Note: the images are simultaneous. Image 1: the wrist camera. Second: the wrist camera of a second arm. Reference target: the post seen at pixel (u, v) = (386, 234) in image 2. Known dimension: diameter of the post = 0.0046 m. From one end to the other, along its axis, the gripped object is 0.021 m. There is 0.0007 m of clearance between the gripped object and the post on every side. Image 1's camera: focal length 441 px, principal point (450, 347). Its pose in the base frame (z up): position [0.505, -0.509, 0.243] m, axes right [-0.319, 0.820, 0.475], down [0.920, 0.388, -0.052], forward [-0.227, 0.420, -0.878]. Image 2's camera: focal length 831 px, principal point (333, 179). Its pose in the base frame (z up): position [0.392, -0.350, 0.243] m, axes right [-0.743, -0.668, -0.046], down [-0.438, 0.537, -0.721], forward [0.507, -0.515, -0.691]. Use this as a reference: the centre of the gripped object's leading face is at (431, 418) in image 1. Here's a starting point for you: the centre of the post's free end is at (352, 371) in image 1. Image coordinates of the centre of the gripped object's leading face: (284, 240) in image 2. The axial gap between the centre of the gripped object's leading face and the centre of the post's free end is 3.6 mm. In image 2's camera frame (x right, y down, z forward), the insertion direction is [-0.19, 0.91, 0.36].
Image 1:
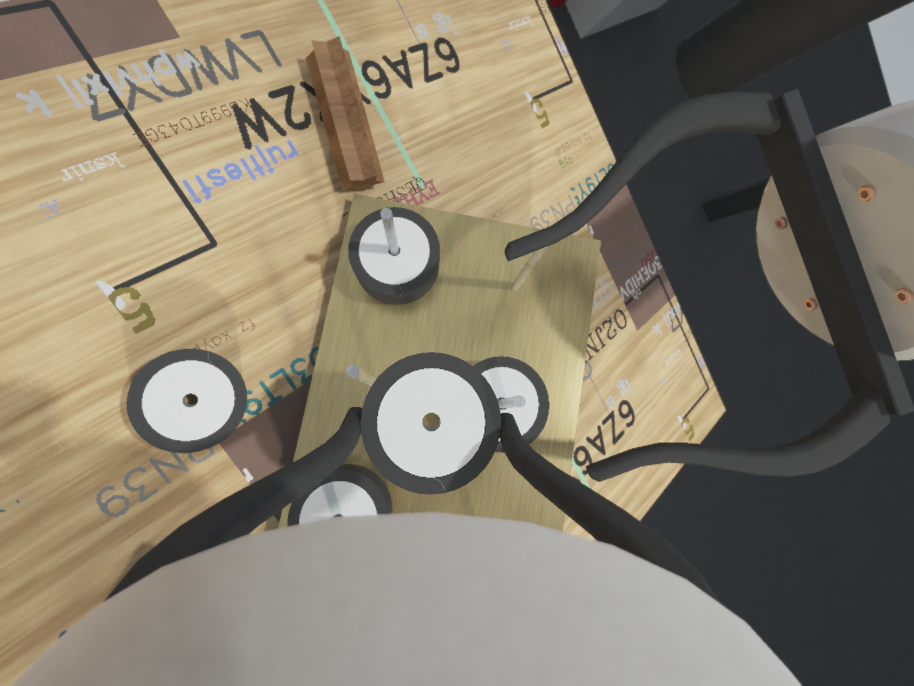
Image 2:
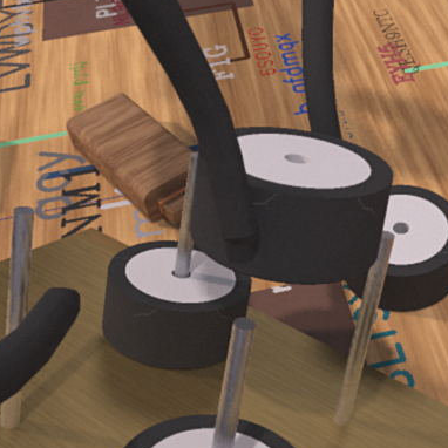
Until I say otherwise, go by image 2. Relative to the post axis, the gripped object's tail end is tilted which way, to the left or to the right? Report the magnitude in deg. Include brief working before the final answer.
Leading end at (284, 240)
20 mm back along its center line: (296, 162)
If it were straight, that would be at (299, 162)
The difference has a component of 3.1 px to the left
At about 4.34 px/mm, that's 3.1 / 4.34 = 0.7 mm
Its tail end leans asin(0.7 / 20) = 2° that way, so its leading end points to the right
So: 2° left
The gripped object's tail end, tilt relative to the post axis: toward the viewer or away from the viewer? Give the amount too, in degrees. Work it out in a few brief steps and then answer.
Leading end at (284, 240)
20 mm back along its center line: (296, 162)
If it were straight, that would be at (299, 162)
The difference has a component of 0.3 px away from the viewer
At about 1.54 px/mm, that's 0.3 / 1.54 = 0.2 mm
Its tail end leans asin(0.2 / 20) = 1° that way, so its leading end points toward the viewer
So: 1° away
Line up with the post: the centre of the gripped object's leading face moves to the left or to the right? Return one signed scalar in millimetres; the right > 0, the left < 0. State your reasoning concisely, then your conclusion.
Leading end at (284, 240), post at (386, 234)
Gap along the axis ≈ 3.6 mm
Pushed straight on, it lands at (282, 253)
Its miss has a component of 97.8 px to the left
Scale that way ≈ 3.95 px/mm
Offset = 97.8 / 3.95 = 24.8 mm
So: 24.8
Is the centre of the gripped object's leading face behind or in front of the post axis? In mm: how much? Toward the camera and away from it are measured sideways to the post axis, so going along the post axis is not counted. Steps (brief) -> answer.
Leading end at (284, 240), post at (386, 234)
Gap along the axis ≈ 3.6 mm
Pushed straight on, it lands at (282, 253)
Its miss has a component of 41.0 px toward the viewer
Scale that way ≈ 1.69 px/mm
Offset = 41.0 / 1.69 = 24.3 mm
So: 24.3 mm in front
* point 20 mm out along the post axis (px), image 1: (342, 365)
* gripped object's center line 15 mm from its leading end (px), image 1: (431, 421)
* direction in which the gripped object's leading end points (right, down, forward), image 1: [-0.05, 0.11, 0.99]
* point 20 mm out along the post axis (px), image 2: (403, 165)
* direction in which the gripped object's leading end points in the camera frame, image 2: [-0.16, 0.92, 0.35]
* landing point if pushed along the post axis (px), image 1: (431, 418)
